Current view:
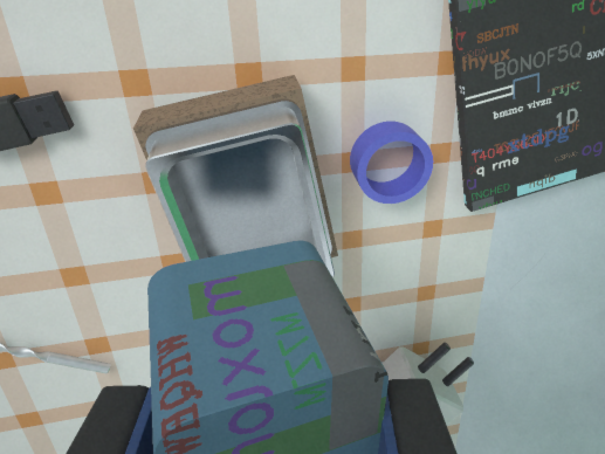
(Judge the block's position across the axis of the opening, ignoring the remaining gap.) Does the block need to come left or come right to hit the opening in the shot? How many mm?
Right, 3.6 mm
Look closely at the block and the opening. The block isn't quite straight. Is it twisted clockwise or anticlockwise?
clockwise
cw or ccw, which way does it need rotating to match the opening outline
ccw
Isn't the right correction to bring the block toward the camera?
Yes
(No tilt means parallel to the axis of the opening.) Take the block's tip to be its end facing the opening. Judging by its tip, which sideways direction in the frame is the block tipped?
Left
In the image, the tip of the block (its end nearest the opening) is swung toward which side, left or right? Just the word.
left
